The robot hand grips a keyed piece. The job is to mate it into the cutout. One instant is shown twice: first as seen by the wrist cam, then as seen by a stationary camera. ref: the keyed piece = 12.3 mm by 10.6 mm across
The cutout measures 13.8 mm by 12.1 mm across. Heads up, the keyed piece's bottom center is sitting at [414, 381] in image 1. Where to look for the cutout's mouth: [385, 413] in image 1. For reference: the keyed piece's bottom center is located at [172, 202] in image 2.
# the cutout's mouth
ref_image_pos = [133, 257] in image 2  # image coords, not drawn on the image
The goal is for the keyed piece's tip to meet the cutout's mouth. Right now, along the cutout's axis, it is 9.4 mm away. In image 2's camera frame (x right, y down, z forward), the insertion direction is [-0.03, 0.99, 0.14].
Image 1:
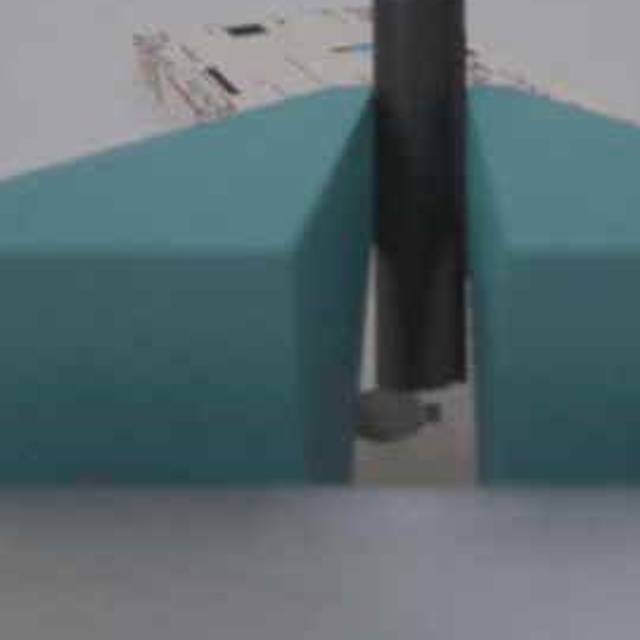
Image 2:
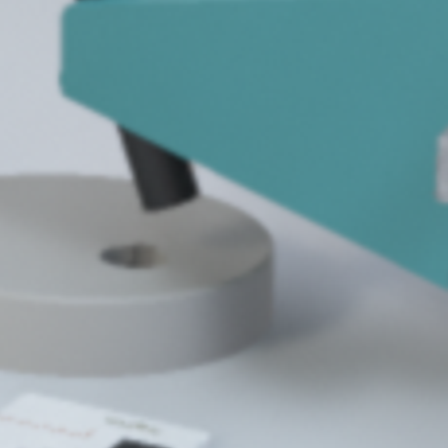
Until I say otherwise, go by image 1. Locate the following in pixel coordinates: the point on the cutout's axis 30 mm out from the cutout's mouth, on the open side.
[380, 222]
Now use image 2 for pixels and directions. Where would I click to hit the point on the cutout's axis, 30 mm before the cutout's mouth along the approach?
[139, 88]
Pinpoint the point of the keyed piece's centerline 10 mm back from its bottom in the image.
[154, 147]
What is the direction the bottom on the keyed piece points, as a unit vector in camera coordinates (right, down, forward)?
[0.31, 0.95, 0.00]
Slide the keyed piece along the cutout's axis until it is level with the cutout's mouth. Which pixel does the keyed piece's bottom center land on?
[170, 254]
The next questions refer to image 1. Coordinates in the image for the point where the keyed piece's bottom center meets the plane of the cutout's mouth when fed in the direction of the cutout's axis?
[415, 439]
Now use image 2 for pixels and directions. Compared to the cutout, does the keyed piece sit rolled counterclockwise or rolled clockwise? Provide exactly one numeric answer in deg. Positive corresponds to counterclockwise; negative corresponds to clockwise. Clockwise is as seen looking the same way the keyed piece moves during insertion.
-2
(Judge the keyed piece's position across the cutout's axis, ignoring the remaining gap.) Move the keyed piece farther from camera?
No
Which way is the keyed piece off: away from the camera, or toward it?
away
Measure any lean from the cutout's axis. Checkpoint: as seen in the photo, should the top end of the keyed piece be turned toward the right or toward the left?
right
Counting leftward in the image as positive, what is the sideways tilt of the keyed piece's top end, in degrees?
20°
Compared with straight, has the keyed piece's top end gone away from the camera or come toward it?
Away
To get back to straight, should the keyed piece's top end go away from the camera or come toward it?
Toward
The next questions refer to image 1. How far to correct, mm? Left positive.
4 mm
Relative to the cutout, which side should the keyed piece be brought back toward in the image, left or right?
Left
